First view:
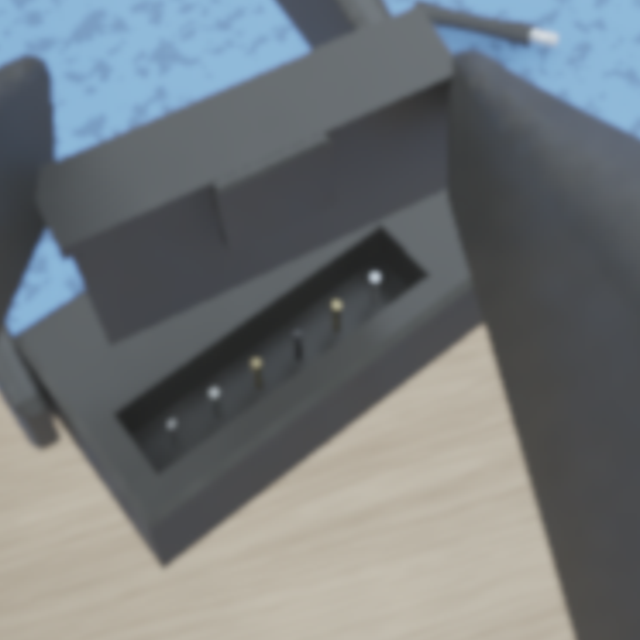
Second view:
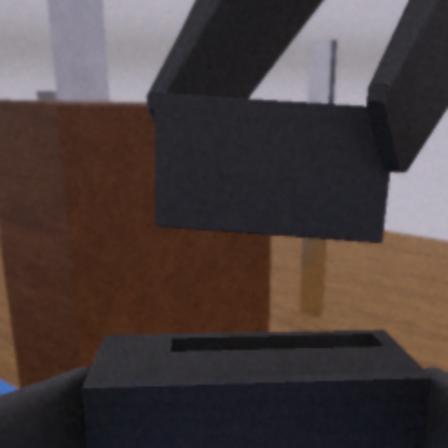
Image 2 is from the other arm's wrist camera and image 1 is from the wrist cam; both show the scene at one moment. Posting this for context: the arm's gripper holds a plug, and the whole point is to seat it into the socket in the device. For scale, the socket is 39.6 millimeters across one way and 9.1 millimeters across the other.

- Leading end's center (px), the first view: (268,234)
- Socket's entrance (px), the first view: (276,342)
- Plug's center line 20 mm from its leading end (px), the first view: (249,128)
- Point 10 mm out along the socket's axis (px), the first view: (273,303)
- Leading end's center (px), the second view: (270,231)
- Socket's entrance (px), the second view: (276,342)
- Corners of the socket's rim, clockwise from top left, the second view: (171,338), (372,333), (384,346), (170,351)
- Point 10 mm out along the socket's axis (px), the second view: (277,290)
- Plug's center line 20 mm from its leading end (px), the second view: (276,109)
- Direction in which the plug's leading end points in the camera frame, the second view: [-0.06, 0.93, 0.37]
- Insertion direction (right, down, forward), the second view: [-0.01, 0.94, 0.35]
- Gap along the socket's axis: 20.8 mm
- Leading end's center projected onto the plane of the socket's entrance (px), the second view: (270,345)
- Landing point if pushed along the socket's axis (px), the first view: (276,322)
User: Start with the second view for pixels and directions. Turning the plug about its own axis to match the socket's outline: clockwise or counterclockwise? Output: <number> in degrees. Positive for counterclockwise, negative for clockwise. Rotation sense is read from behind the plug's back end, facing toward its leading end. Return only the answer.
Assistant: 12
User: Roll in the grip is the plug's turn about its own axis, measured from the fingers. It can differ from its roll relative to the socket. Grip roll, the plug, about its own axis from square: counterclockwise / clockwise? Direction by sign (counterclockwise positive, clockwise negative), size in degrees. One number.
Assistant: 25
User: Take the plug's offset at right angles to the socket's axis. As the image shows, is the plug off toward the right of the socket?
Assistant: No
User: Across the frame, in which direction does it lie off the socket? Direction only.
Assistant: left
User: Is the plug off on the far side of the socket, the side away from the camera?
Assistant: No
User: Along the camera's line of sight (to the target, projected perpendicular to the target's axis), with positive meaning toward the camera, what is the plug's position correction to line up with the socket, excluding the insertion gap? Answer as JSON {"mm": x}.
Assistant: {"mm": -2.2}
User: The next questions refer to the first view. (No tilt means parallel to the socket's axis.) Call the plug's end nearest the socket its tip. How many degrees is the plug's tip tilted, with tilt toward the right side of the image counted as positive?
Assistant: 3°
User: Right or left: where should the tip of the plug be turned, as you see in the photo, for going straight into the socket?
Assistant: left
